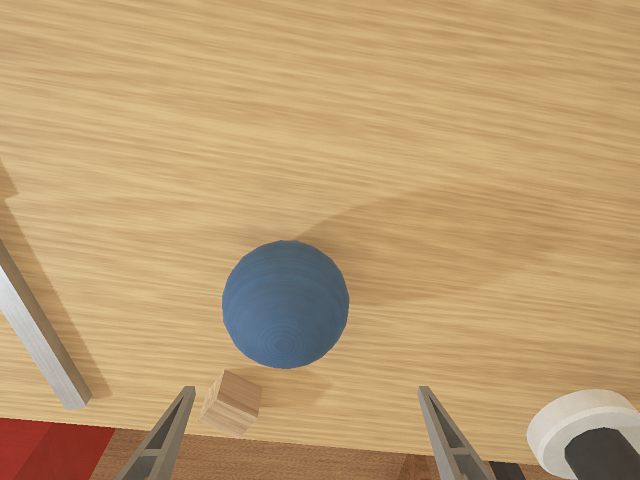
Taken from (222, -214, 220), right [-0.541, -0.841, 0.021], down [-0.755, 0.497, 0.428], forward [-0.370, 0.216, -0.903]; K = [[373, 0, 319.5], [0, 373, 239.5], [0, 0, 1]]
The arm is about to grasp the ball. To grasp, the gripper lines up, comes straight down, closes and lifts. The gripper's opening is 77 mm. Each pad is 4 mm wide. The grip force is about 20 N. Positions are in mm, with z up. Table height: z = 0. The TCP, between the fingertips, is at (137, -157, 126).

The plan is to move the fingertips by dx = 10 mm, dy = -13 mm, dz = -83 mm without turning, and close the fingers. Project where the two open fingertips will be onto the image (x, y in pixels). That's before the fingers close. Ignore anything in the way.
(246, 244) and (391, 246)

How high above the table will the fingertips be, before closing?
43 mm

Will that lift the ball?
No.

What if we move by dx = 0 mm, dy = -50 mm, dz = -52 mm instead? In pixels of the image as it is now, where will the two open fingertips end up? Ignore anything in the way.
(316, 249) and (488, 251)

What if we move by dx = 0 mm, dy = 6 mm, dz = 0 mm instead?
(183, 396) and (403, 396)
